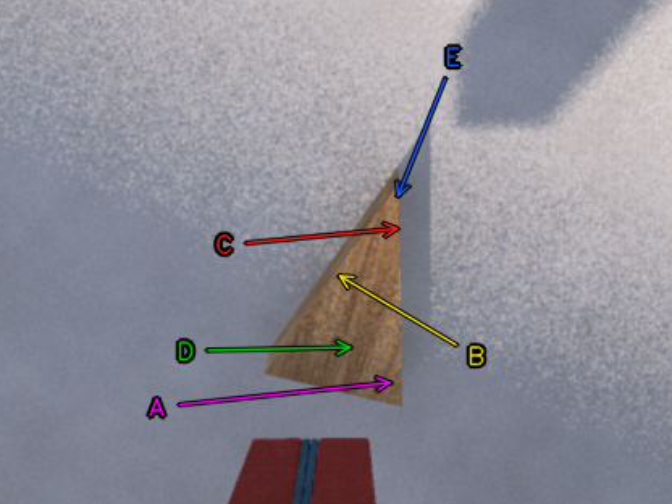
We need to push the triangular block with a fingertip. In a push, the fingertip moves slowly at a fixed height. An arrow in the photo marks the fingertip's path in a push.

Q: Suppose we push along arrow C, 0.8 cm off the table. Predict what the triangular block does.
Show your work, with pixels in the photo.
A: The push goes from [246, 243] to [397, 228].
In the photo, it goes mostly right.
The center of mass is at [354, 313].
The push's line passes above the center of mass.
Pushing right, above the center of mass, turns it clockwise.
Answer: It slides, and turns clockwise by about 35° (seen from above).
